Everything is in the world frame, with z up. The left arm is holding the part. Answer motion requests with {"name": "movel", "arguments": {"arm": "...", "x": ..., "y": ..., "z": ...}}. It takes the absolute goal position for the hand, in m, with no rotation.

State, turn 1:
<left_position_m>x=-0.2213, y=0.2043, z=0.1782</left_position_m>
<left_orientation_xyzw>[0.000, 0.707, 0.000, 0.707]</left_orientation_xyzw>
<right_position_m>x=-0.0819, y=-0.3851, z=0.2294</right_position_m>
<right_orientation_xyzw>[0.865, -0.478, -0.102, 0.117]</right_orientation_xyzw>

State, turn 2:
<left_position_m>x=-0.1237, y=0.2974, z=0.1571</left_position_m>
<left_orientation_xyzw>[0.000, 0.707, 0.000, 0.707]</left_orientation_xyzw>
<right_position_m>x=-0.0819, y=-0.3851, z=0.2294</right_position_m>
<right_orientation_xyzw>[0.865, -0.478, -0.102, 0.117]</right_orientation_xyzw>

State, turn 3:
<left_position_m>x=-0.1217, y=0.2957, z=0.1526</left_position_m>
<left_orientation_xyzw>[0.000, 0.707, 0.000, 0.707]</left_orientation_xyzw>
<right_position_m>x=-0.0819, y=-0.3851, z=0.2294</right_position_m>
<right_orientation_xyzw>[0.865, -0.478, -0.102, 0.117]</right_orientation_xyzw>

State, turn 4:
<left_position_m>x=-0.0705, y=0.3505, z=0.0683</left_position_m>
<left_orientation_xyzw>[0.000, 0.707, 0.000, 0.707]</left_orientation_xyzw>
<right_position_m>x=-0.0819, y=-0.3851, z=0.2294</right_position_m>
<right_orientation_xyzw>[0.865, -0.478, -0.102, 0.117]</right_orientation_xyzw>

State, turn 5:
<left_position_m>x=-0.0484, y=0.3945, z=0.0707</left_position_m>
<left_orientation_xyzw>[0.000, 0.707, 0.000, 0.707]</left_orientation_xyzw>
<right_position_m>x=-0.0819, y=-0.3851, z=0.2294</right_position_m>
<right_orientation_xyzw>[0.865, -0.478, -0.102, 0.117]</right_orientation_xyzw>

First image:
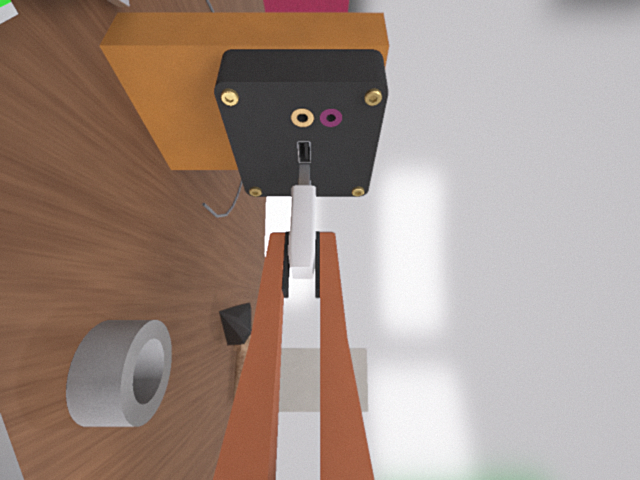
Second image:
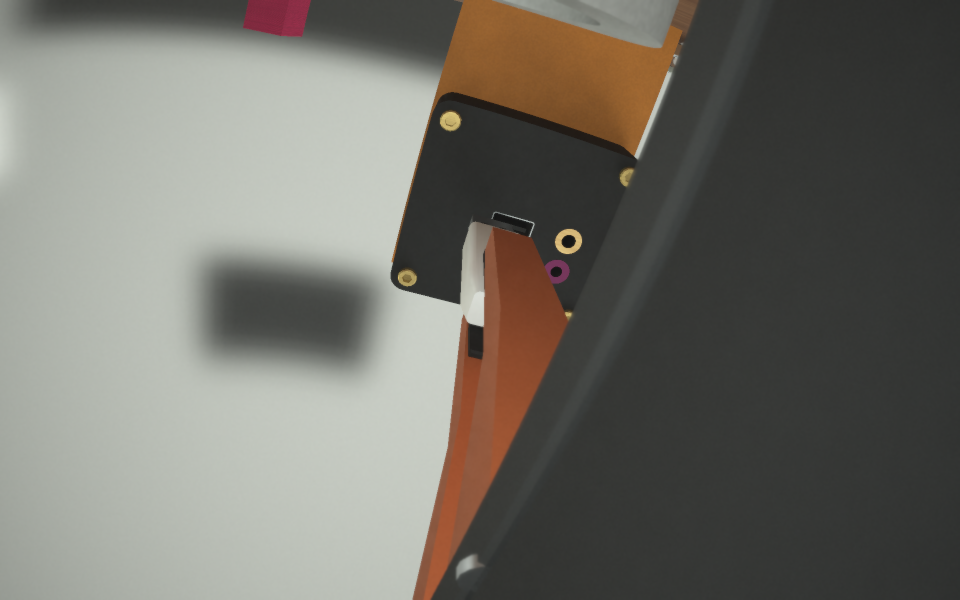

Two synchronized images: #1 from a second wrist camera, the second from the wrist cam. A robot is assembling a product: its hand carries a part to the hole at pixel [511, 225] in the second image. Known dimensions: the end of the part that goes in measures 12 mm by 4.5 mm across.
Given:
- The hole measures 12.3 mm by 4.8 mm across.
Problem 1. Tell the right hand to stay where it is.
{"name": "movel", "arguments": {"arm": "right", "x": -0.0819, "y": -0.3851, "z": 0.2294}}
